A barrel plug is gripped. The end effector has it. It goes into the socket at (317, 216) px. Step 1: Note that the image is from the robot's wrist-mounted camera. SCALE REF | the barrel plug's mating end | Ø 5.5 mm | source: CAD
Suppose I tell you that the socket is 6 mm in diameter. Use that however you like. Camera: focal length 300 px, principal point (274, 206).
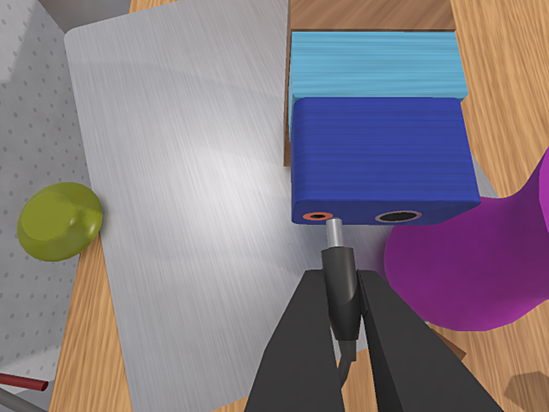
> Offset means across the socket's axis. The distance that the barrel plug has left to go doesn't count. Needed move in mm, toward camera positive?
-11.8 mm
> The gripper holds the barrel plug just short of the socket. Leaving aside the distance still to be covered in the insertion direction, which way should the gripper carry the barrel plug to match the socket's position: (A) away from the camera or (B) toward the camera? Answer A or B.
A
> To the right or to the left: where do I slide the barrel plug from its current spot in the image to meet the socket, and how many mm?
To the left, 5.7 mm
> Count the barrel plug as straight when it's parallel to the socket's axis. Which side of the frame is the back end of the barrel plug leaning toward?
Right
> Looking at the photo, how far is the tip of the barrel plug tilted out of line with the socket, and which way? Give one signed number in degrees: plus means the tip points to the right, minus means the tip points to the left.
-3°
